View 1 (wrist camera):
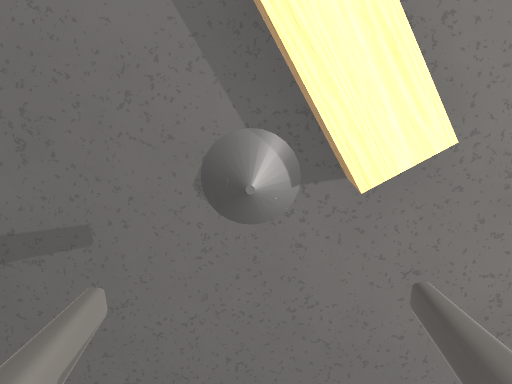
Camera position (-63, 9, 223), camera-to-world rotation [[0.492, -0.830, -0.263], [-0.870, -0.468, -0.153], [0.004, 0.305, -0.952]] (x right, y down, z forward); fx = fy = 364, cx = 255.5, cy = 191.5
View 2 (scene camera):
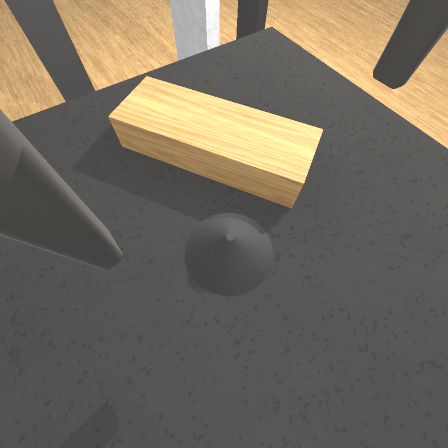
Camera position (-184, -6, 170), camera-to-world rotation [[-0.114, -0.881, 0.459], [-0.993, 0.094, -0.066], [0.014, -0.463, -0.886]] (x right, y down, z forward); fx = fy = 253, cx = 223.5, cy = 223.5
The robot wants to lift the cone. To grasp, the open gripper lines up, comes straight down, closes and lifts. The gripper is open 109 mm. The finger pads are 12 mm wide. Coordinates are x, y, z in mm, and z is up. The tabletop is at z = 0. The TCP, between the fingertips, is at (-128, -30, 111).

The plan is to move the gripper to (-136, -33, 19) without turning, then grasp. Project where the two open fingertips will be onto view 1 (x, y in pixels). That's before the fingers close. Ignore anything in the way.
(165, 222) and (345, 219)

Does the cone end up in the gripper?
No

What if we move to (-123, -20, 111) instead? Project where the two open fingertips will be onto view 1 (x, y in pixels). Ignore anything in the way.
(87, 278) and (398, 272)

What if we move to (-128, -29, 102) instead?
(113, 285) and (399, 280)

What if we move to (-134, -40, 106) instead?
(131, 315) and (417, 310)

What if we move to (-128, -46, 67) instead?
(173, 261) and (401, 257)

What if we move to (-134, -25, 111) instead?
(88, 307) and (391, 301)

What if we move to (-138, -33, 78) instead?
(133, 276) and (374, 271)
